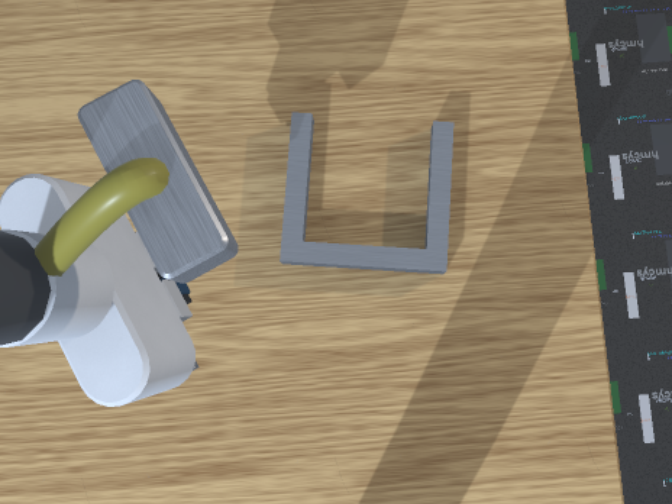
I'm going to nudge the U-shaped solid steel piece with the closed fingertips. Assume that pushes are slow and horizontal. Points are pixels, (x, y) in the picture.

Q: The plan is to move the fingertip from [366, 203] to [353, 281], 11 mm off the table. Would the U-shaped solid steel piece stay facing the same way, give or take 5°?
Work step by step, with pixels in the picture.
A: In the picture, it goes mostly down.
The center of mass is at [366, 211].
The push's line passes through the center of mass.
Pushing down, through the center of mass, slides it with almost no turn.
Answer: Yes.
